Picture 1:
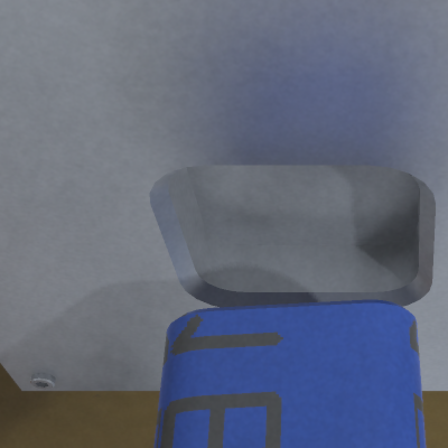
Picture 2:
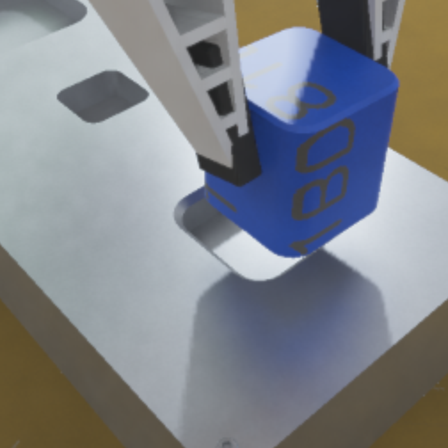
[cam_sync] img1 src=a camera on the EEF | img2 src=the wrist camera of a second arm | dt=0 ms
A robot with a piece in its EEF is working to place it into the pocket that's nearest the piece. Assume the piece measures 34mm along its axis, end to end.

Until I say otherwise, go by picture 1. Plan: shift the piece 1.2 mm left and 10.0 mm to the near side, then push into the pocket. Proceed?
No. Tilt the piece's rear end 3° left, pivoting on its leading end. Then make that move, and slide it straight in.
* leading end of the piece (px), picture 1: [299, 354]
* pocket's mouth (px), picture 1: [300, 246]
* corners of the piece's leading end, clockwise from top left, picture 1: [167, 310], [409, 297], [408, 391], [208, 403]
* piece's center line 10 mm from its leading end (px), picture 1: [298, 426]
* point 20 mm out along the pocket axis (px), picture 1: [288, 384]
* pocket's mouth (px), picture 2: [262, 213]
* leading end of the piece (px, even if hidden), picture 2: [290, 199]
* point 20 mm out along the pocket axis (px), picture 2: [261, 150]
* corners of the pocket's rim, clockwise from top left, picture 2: [170, 211], [266, 154], [355, 214], [258, 283]
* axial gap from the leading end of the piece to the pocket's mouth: 11.3 mm
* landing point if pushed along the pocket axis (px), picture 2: [290, 234]
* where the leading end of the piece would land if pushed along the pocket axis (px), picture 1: [305, 282]
